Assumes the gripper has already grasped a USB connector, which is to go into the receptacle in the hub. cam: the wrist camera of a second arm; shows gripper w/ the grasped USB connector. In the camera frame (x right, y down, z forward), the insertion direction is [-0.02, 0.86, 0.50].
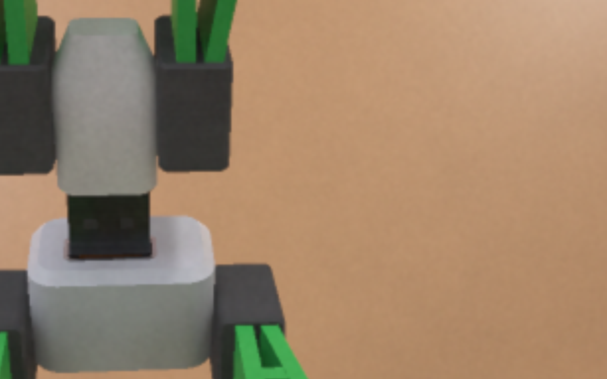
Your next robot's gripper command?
It's lined up and straight, so guide it straight in.
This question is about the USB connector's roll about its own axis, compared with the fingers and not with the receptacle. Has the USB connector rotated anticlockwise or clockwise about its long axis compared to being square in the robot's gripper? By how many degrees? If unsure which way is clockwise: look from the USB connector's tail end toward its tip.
0 degrees
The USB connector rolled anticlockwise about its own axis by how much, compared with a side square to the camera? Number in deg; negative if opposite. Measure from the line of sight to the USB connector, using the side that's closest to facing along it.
-2
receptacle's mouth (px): [110, 248]
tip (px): [110, 247]
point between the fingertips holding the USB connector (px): [107, 142]
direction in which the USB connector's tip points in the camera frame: [-0.02, 0.86, 0.50]
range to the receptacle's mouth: 14.8 cm
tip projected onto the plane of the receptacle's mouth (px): [110, 248]
